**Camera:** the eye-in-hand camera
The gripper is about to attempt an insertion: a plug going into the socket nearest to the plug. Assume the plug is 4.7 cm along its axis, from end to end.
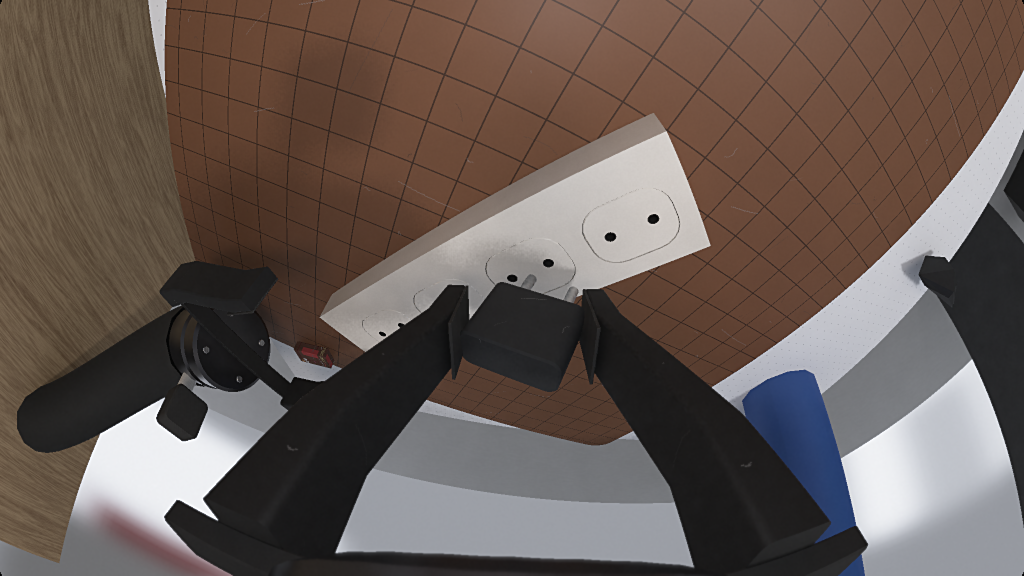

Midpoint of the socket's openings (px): x=529, y=270
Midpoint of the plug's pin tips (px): x=553, y=283
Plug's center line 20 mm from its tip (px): x=536, y=313
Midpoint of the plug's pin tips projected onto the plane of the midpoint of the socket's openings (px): x=553, y=273

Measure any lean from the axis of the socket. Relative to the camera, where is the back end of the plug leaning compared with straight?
Toward the camera

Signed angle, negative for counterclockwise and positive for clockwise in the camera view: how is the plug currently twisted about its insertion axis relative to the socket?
34°

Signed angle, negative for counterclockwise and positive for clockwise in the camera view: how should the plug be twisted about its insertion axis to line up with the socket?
-34°

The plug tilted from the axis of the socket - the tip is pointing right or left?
Right

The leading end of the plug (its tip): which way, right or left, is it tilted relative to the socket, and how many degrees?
Right, 18°

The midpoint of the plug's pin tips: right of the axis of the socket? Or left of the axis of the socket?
Right

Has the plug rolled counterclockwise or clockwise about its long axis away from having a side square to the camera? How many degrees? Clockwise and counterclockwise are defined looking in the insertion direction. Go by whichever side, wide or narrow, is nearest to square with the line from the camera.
Counterclockwise, 18°
